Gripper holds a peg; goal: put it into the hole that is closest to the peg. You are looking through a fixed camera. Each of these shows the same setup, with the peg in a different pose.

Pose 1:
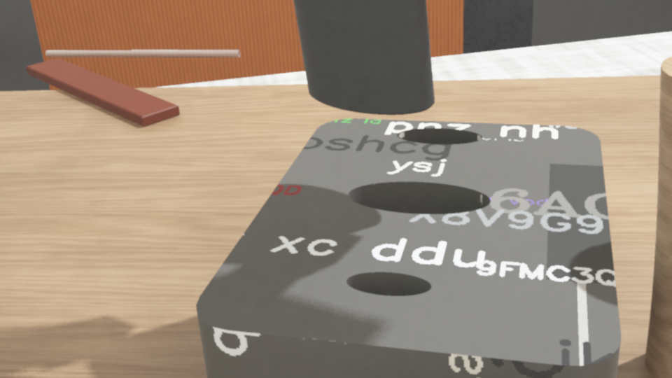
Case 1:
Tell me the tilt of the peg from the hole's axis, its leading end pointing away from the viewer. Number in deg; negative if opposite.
3
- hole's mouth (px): (418, 197)
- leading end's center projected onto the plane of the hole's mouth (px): (373, 191)
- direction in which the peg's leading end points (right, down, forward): [0.14, 0.87, 0.48]

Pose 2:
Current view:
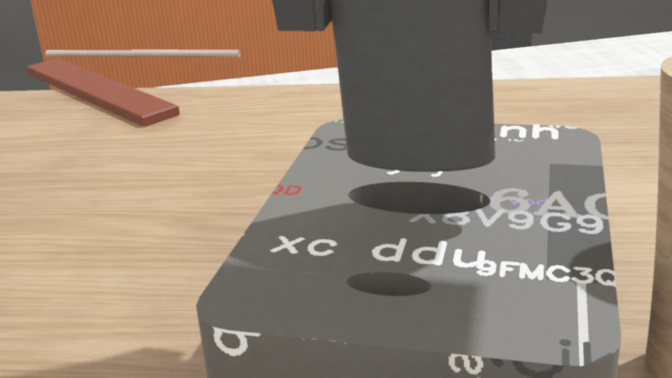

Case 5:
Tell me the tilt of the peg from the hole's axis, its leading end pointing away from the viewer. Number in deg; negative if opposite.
-2
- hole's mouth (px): (418, 197)
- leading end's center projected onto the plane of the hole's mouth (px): (420, 212)
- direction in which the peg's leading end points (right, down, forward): [0.11, 0.91, 0.40]
